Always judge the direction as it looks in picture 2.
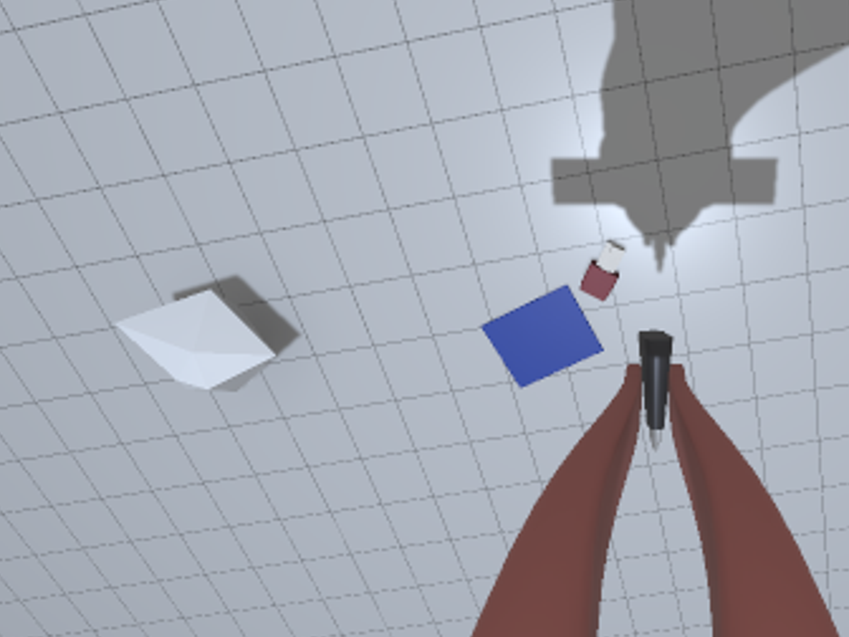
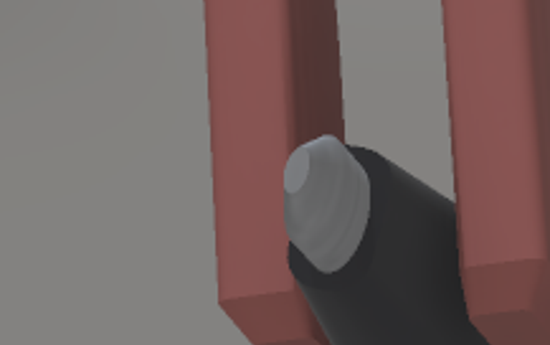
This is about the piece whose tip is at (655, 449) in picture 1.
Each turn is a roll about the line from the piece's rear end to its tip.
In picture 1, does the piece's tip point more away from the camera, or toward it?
away
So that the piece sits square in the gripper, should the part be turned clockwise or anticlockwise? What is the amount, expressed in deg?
anticlockwise, 18°
